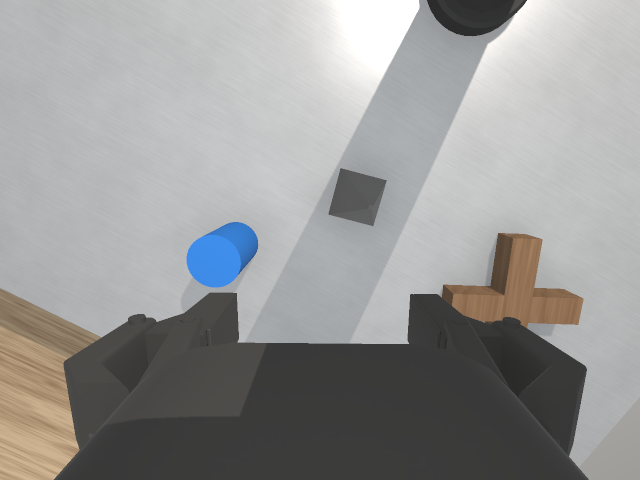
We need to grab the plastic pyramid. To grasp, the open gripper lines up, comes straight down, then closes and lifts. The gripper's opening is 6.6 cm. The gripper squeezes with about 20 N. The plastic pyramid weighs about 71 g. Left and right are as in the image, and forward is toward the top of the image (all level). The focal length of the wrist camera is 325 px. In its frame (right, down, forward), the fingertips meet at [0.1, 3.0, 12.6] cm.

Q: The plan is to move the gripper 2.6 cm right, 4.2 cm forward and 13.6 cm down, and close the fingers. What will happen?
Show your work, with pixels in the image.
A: Open fingertips: [314, 189] and [400, 189]
Their height above the table: 7.7 cm
Way in: clear.
The fingers overlap it by 1.8 cm from their tips.
Width at the pads: 1.3 cm
Once gripped, the pads press on it about 20° from head-on.
Weight: about 71 g
Center of mass: [359, 199], 0.4 cm horizontally from the middle of where it's gripped
The pads can hold that.
Answer: It's held firmly, and lifts cleanly.

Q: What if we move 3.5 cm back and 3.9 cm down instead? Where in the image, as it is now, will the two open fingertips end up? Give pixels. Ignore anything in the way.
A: [260, 346] and [385, 347]

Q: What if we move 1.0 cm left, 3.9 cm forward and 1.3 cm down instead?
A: [215, 212] and [379, 213]
